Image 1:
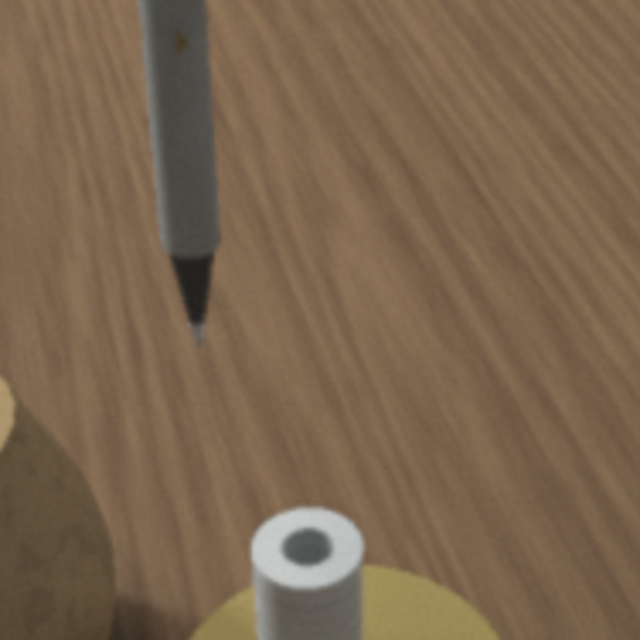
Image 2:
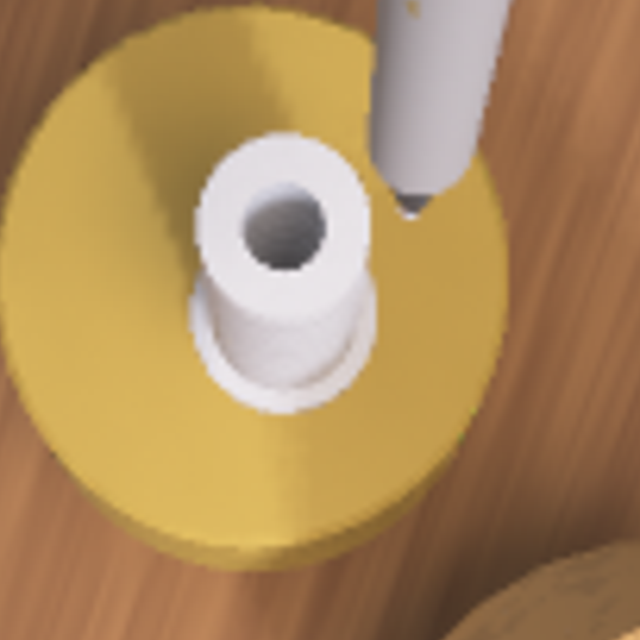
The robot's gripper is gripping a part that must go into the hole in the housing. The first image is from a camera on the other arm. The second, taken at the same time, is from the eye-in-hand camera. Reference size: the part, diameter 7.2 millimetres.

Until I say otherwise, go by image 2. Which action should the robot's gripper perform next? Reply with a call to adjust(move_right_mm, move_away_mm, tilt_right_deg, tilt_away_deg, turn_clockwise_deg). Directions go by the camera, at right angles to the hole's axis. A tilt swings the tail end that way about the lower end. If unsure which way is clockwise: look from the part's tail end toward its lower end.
adjust(-10.2, 8.8, 1, 0, 0)
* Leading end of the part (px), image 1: (199, 345)
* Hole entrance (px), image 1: (307, 546)
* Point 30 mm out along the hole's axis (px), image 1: (301, 386)
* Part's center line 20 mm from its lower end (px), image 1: (188, 213)
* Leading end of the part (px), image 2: (408, 215)
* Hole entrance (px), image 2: (284, 227)
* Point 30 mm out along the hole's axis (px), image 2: (283, 103)
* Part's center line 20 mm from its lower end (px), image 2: (424, 115)
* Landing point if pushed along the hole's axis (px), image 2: (384, 336)
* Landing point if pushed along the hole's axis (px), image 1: (216, 535)
